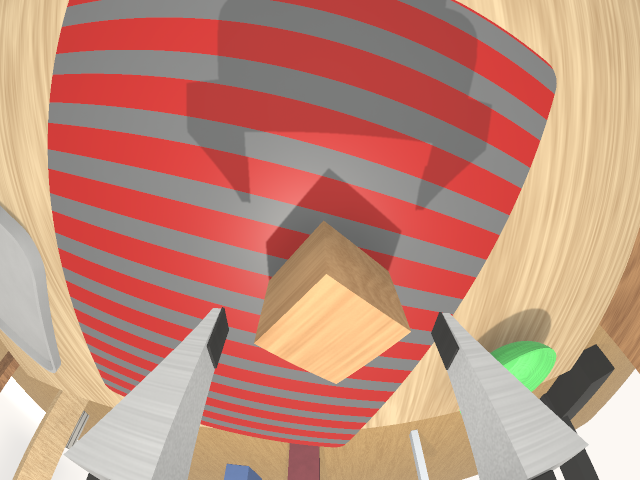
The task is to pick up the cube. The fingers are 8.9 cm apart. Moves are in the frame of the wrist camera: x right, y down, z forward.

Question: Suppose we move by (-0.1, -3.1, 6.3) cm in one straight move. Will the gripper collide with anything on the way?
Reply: Yes.

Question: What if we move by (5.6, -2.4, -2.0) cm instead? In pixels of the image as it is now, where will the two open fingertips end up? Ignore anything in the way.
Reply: (374, 267) and (560, 267)

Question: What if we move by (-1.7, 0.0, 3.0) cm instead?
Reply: (214, 301) and (382, 308)
